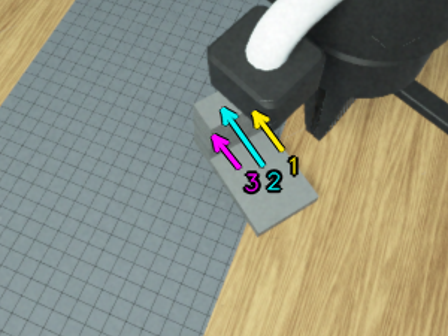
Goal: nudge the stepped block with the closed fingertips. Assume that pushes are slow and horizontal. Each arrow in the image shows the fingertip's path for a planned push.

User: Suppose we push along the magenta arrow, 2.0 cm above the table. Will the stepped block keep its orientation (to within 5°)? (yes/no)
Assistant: no
